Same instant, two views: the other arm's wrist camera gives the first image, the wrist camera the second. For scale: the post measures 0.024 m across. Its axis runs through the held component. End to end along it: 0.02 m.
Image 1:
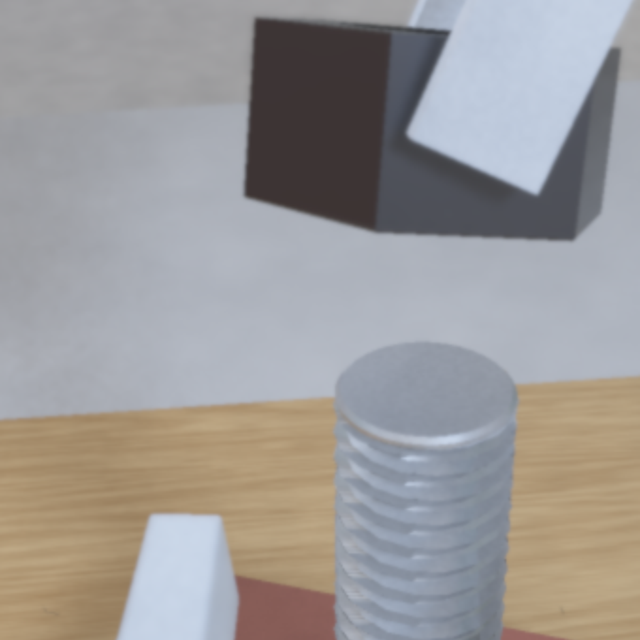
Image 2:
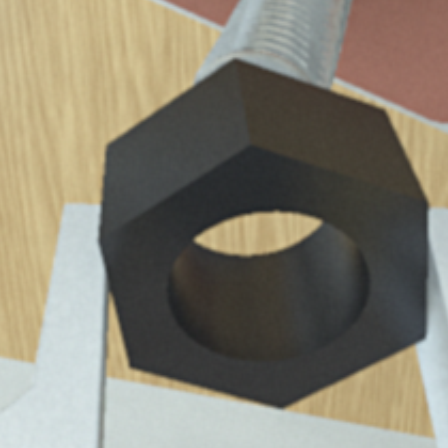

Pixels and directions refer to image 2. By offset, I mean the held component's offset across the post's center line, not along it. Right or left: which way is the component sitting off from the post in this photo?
right
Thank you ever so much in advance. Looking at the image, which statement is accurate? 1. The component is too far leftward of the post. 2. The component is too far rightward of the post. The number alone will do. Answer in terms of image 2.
2
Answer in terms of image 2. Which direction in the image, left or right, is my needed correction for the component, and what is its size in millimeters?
Left, 3.7 mm
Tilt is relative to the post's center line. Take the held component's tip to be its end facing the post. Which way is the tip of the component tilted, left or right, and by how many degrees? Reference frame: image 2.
Left, 17 degrees
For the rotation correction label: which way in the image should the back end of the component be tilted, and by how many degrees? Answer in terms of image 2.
Left, 17°
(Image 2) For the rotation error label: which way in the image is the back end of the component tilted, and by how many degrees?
Right, 17°
